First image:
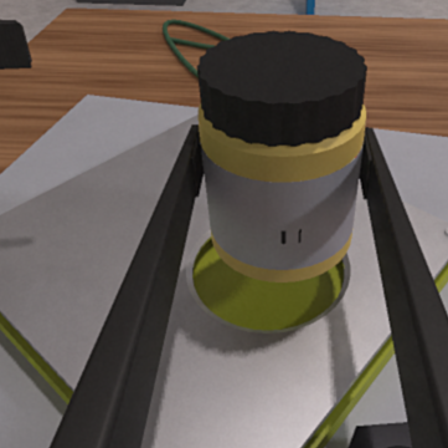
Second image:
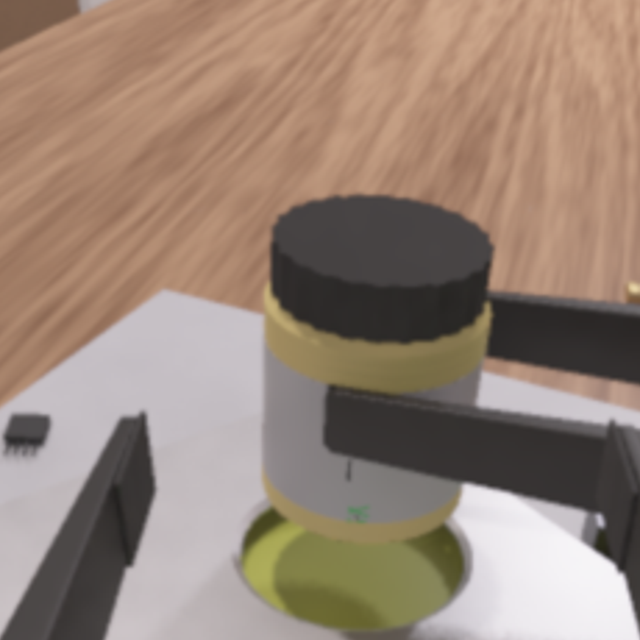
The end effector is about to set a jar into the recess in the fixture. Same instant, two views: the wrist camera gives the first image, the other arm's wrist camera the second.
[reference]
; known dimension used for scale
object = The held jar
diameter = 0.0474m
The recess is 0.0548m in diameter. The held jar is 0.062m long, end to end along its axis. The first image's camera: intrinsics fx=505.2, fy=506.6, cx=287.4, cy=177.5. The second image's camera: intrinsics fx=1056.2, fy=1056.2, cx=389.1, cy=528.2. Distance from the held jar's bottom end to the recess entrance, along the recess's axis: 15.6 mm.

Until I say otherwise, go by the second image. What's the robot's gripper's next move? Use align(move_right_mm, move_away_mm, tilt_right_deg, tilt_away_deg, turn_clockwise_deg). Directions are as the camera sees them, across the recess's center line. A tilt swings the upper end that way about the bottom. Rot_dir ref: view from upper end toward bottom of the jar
align(-0.9, -4.4, 0, 1, 0)
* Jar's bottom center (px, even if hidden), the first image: (281, 232)
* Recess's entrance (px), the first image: (268, 264)
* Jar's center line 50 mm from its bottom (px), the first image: (282, 102)
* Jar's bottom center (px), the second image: (362, 486)
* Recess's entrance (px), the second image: (353, 548)
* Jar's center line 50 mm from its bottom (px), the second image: (378, 292)
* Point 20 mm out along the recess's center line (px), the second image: (358, 481)
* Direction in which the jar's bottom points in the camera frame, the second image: [-0.08, 0.78, 0.62]
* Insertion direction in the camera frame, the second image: [-0.08, 0.79, 0.61]
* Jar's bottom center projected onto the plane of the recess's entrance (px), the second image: (358, 537)
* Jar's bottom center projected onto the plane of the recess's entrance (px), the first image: (281, 264)
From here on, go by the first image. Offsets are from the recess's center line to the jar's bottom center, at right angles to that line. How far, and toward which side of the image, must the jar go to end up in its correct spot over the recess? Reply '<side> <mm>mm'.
left 4.5mm
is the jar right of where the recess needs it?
yes
